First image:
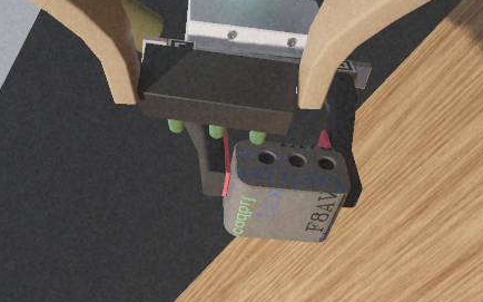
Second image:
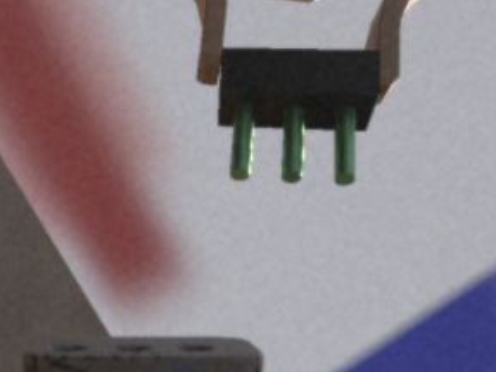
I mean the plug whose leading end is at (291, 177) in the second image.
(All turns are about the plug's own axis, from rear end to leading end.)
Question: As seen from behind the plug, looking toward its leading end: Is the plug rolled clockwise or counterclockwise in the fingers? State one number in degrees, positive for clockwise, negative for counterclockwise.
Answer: 7
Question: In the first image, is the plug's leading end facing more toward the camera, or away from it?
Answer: away
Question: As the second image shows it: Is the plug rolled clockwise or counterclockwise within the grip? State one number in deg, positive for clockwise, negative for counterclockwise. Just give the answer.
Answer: -7
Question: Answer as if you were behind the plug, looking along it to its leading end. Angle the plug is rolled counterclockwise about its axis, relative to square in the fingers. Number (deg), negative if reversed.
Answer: -7
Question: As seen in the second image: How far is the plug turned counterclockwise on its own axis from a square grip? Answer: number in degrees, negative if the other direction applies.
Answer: 7
